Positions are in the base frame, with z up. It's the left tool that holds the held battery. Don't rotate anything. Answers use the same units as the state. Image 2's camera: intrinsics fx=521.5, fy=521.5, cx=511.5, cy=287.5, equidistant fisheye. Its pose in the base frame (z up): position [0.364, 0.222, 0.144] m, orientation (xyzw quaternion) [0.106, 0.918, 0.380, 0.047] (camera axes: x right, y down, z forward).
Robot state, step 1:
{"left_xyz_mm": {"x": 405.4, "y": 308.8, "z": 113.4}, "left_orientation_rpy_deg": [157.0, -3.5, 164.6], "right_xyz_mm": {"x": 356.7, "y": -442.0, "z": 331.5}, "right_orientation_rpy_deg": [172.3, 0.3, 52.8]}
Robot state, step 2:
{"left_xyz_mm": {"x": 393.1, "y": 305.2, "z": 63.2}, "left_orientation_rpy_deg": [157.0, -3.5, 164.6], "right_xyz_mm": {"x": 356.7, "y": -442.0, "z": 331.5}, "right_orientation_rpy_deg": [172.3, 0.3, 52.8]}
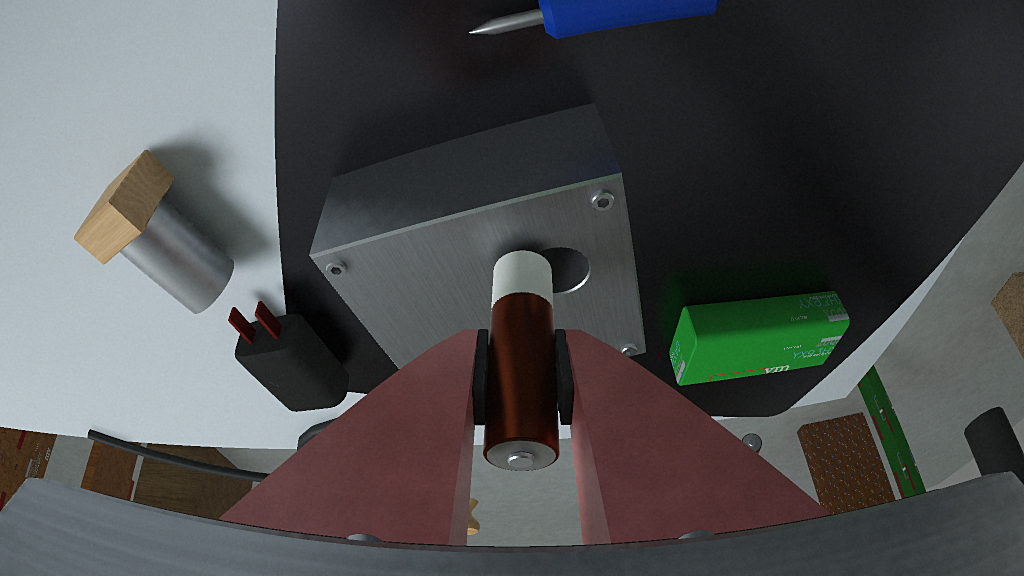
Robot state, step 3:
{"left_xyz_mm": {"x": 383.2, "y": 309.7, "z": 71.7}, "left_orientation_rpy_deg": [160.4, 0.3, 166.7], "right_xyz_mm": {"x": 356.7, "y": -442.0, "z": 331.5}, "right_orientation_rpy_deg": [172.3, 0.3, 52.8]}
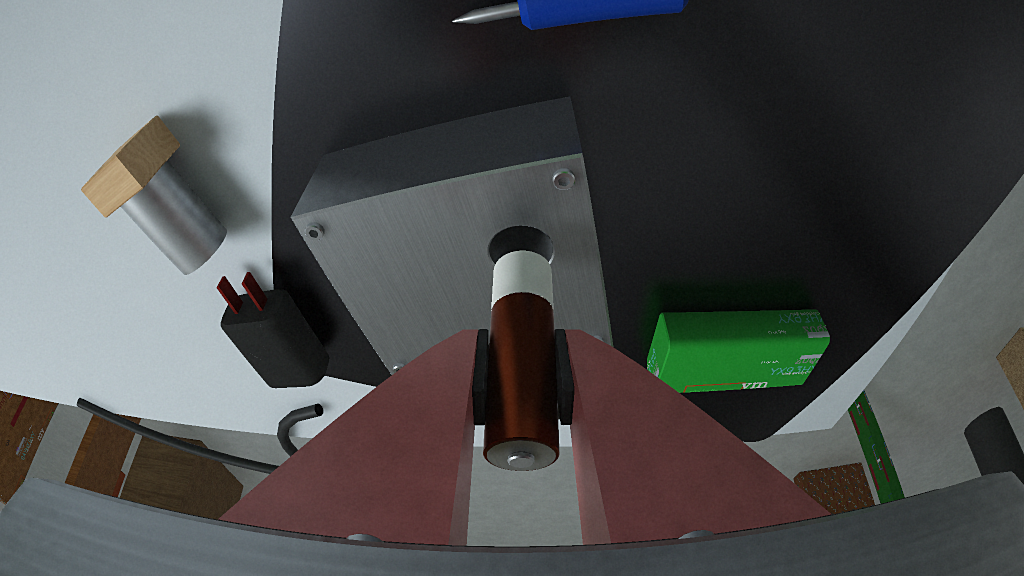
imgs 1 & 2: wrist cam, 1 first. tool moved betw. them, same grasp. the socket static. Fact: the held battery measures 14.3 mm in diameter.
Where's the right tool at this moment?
{"x": 356.7, "y": -442.0, "z": 331.5}
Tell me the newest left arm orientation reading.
[160.4, 0.3, 166.7]
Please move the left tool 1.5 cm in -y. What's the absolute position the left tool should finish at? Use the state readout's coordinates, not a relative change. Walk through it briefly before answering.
Now at {"x": 383.2, "y": 309.7, "z": 71.7}
Move by {"x": 0.0, "y": -15.0, "z": 0.0}
x: 383.2 + 0.0 = 383.2
y: 309.7 - 15.0 = 294.7
z: 71.7 + 0.0 = 71.7
Final answer: {"x": 383.2, "y": 294.7, "z": 71.7}
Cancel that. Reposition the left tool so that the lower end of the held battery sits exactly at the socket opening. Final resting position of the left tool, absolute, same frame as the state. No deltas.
{"x": 384.3, "y": 313.1, "z": 60.4}
